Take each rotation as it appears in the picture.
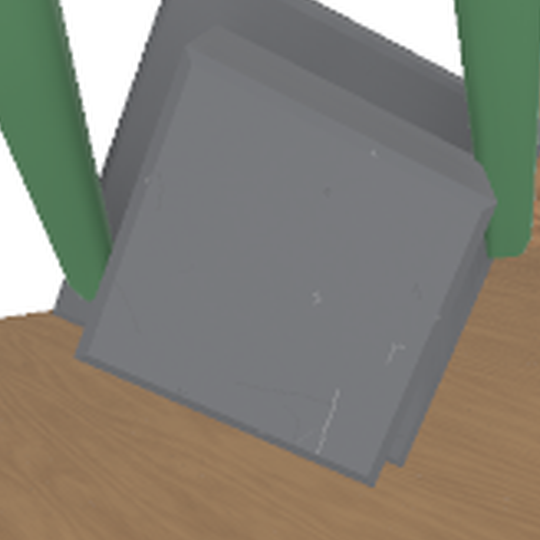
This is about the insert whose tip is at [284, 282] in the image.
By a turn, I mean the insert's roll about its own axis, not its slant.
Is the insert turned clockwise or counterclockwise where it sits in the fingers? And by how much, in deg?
Clockwise, 31.8°
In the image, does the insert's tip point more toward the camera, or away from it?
Toward
